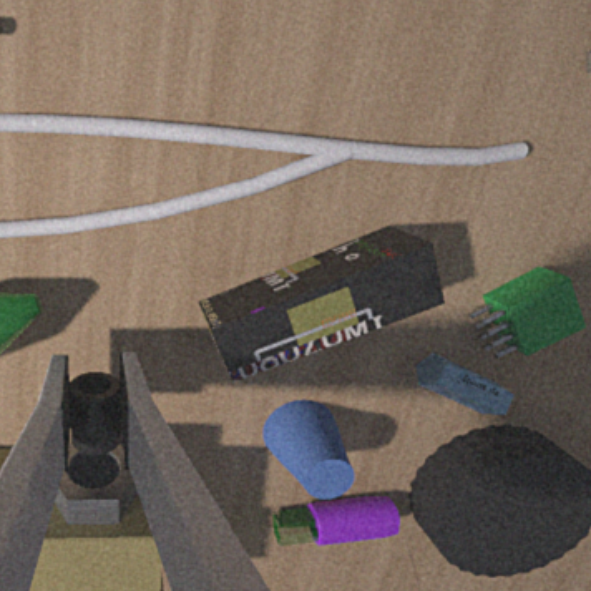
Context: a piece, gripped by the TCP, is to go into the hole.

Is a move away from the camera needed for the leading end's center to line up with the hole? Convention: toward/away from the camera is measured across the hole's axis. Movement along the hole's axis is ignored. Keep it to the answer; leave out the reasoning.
yes
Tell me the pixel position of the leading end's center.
(95, 437)
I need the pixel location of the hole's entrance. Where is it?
(93, 467)
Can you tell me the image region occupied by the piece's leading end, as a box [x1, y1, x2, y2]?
[70, 421, 121, 455]
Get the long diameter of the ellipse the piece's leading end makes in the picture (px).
50 px
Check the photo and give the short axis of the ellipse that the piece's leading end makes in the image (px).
34 px
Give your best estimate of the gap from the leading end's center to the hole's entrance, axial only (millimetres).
13.6 mm
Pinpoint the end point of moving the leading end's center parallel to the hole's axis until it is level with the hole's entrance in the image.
(96, 470)
